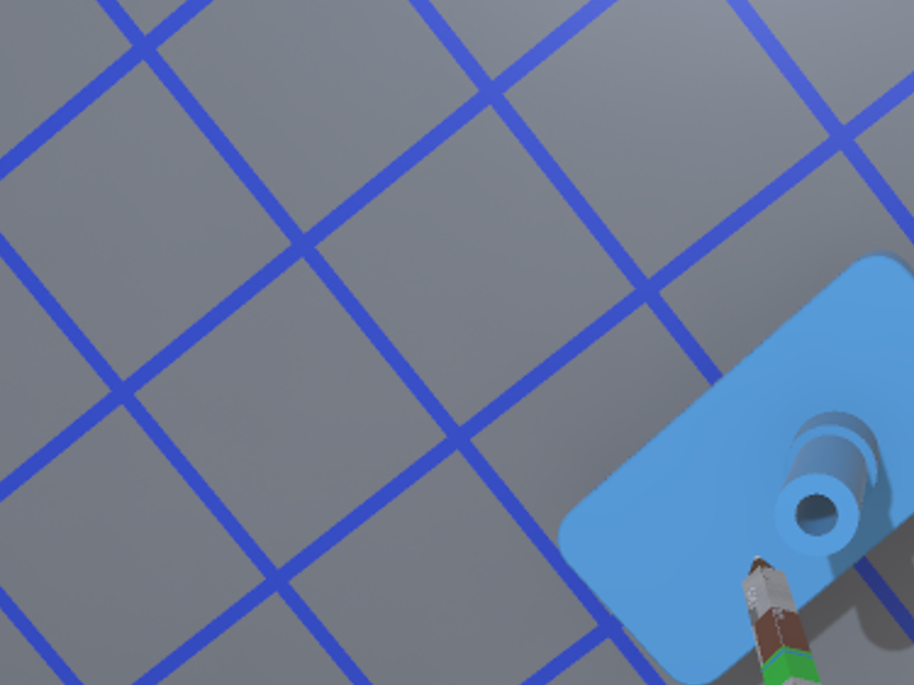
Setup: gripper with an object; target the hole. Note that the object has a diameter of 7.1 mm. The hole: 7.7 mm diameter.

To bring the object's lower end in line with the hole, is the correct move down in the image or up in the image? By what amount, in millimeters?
Down, 3 mm
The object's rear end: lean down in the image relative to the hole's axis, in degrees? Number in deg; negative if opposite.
0.8
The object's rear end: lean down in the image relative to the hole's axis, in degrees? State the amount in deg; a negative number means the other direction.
0.8
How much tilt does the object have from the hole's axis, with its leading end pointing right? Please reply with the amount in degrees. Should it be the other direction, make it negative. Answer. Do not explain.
-10.9
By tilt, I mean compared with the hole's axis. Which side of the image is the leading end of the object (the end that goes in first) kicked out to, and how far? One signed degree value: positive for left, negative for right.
10.9°
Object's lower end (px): [757, 558]
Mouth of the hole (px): [816, 515]
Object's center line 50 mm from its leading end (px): [789, 673]
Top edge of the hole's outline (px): [816, 494]
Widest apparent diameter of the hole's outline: 43 px
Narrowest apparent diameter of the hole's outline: 42 px
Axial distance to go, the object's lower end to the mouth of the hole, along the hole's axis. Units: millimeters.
Unclear when looking along the axis: about 34 to 62 mm. A side view would settle it.
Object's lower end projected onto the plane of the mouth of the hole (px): [782, 497]
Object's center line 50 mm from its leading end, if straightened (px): [709, 669]
